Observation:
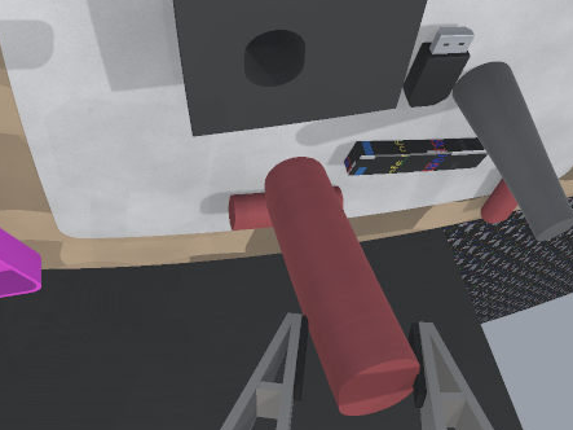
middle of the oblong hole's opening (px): [274, 59]
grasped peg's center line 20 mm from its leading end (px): [323, 259]
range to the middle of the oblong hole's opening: 14.9 cm
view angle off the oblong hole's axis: 49°
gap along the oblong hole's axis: 39 mm
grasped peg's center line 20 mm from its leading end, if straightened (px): [318, 274]
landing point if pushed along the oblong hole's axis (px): [264, 57]
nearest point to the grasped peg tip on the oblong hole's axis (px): [308, 191]

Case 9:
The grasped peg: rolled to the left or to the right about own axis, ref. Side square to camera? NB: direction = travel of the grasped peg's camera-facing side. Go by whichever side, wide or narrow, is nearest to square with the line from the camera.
right

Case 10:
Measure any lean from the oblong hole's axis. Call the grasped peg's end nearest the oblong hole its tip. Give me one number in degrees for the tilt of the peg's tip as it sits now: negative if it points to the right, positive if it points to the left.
+5°

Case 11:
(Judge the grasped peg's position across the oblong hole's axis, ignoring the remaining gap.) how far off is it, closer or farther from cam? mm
closer, 2 mm

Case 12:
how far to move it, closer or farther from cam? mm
farther, 2 mm

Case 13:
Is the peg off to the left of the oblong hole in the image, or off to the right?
It's off to the left.

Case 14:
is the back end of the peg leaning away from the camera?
no
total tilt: 17°
